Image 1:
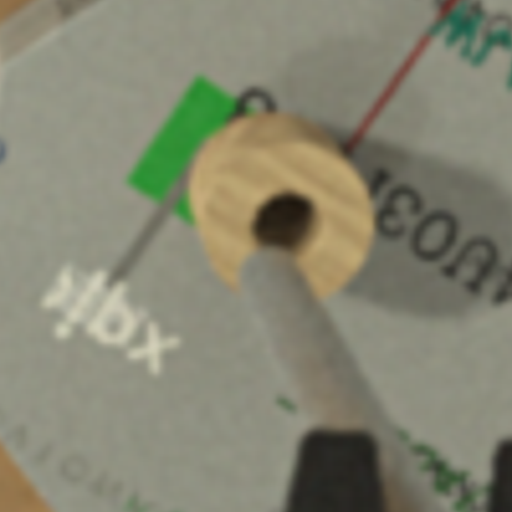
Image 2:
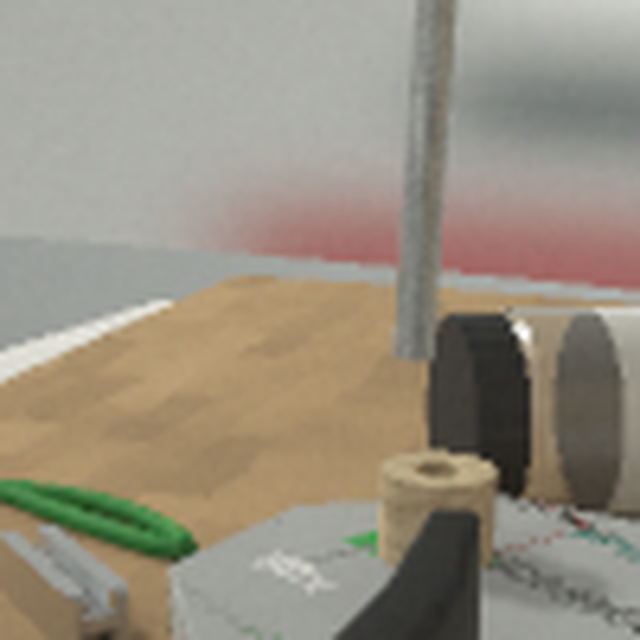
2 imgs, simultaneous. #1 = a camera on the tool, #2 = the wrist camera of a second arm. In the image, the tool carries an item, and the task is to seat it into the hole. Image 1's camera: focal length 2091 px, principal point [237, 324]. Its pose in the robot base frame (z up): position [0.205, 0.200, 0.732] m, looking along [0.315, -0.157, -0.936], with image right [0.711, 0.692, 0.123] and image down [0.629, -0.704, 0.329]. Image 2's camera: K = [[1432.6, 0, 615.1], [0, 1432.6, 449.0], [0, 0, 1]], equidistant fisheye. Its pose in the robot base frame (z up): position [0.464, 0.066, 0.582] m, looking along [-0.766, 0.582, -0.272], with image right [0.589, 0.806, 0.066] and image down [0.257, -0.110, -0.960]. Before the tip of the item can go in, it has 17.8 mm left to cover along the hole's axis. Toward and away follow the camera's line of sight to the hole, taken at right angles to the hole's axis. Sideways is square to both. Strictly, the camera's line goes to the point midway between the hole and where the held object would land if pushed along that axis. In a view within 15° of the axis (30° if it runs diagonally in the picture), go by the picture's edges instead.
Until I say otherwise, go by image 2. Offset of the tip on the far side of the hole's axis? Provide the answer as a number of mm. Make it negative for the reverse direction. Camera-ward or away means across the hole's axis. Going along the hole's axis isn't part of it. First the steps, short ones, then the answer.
Image 2: tip at [414, 356], hole at [438, 468]
Image 1: tip at [269, 278], hole at [288, 226]
Let g be the gap along the axis, d the offset away from image 2's camera, and s the offset to the right in image 2
s ≈ -4.4 mm
In image 2 it looks 17.4 mm out along the axis: 0.96 g + 0.29 d = 17.4
In image 1 it looks 3.7 mm out along the axis: 0.32 g - 0.93 d + 0.16 s = 3.7
Solving: g = 17.7 mm, d = 1.4 mm
Answer: 1.4
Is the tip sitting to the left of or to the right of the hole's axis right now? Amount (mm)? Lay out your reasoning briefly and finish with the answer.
Tip at [414, 356], hole at [438, 468]
Gap along the axis ≈ 17.8 mm
Pushed straight in, it lands at [411, 465]
Its miss has a component of 27.4 px to the left
Scale that way ≈ 6.24 px/mm
Offset = 27.4 / 6.24 = 4.4 mm
Answer: left, 4.4 mm
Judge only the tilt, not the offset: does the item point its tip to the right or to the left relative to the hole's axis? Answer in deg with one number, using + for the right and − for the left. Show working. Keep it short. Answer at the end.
Tip at [414, 356]
50 mm back along its center line: [434, 36]
If it were straight, that would be at [428, 36]
The difference has a component of 5.4 px to the right
At about 6.55 px/mm, that's 5.4 / 6.55 = 0.8 mm
Its tail end leans asin(0.8 / 50) = 1° that way, so its tip points to the left
Answer: -1
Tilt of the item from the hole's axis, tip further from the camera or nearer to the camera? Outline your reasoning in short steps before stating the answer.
If it were straight, the item would be seen about 78° from end-on
It's seen about 80° from end-on
Its tail end leans 80 - 78 = 2° further from the camera, so its tip points nearer to the camera
Answer: nearer
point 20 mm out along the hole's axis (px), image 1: [317, 283]
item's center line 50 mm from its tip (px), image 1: [359, 446]
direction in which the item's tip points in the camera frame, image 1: [-0.13, -0.28, 0.95]
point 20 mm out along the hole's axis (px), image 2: [442, 345]
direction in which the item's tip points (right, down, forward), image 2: [-0.08, 0.97, 0.23]
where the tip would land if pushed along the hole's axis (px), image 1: [246, 227]
